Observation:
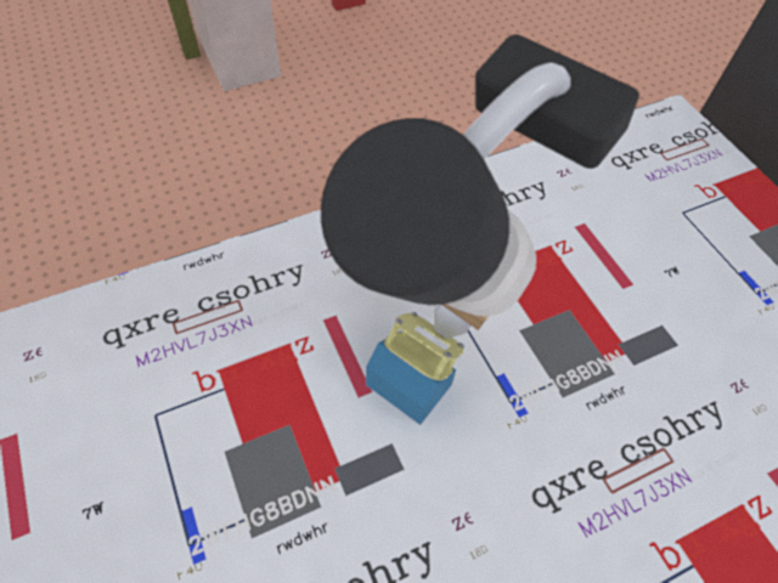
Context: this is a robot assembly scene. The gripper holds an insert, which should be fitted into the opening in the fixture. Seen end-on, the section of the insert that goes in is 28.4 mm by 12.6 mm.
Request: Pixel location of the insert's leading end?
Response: (440, 333)
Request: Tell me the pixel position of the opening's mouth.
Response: (432, 336)
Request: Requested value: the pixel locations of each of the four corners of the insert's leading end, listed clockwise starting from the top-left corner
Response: (434, 328), (445, 337), (446, 338), (434, 330)
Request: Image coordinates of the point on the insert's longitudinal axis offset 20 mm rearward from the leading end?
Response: (455, 313)
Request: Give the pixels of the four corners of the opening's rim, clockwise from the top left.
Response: (413, 328), (420, 324), (450, 345), (444, 349)
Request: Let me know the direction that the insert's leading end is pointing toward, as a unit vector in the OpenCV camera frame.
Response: [-0.58, 0.80, 0.13]
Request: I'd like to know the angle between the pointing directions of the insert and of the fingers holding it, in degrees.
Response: 89 degrees
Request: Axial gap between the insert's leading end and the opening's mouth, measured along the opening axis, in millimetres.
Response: 2 mm
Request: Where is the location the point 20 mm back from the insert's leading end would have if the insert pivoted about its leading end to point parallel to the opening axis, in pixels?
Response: (452, 312)
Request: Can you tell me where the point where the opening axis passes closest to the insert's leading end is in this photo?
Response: (433, 334)
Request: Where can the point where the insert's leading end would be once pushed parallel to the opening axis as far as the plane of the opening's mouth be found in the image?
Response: (439, 335)
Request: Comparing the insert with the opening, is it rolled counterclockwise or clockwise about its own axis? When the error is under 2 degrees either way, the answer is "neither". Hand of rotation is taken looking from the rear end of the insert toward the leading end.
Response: counterclockwise
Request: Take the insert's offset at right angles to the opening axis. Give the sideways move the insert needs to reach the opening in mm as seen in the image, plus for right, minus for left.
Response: -4 mm
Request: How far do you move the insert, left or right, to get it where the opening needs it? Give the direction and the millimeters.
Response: 4 mm left
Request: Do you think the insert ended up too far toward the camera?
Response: No
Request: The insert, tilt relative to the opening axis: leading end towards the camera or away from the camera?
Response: towards
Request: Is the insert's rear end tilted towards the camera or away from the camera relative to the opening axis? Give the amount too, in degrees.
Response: away, 15 degrees
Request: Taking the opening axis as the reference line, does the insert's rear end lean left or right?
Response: right
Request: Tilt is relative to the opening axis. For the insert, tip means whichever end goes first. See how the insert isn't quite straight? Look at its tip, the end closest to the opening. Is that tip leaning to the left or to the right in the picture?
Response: Left
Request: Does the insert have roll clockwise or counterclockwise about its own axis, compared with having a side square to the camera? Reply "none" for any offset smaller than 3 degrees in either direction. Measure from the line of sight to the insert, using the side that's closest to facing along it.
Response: counterclockwise
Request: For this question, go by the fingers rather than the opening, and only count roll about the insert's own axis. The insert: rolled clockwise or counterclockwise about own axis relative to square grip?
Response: counterclockwise
